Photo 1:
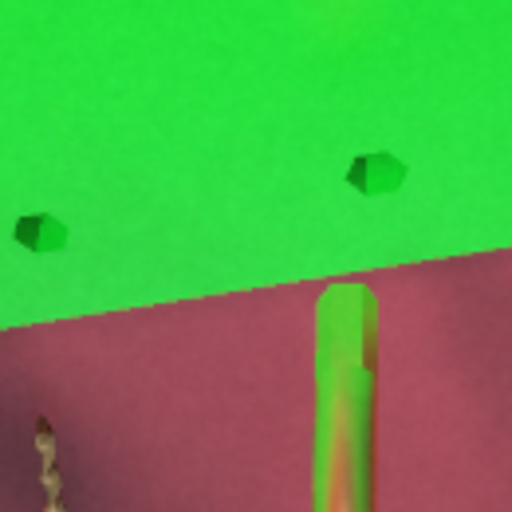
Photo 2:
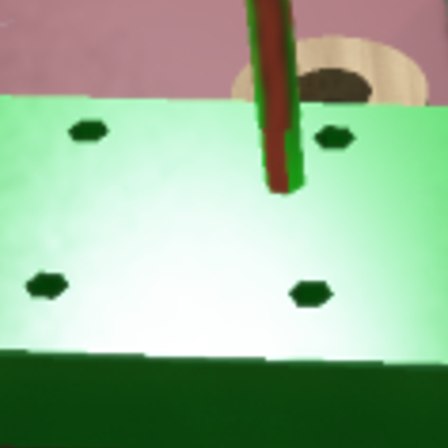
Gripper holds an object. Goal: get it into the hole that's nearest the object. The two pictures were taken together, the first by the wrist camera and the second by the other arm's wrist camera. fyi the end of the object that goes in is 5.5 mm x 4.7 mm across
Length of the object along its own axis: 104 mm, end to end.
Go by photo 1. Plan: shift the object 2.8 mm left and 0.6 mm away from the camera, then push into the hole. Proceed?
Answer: Not yet. That move goes the wrong way. Twist the object 12 degrees counterclockwise, as seen from its rear end. Shift the object 2.8 mm right and 0.6 mm away from the camera. Then guide it straight in.
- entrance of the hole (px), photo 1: (376, 174)
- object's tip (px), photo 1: (347, 297)
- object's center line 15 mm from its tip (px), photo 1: (345, 429)
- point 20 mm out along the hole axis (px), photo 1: (379, 330)
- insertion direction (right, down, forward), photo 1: [0.07, -0.83, 0.56]
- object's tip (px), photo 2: (284, 184)
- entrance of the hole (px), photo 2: (310, 293)
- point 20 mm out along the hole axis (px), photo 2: (303, 167)
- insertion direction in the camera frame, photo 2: [0.03, 0.69, 0.73]
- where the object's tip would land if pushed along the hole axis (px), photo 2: (291, 287)
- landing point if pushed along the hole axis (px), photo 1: (347, 170)
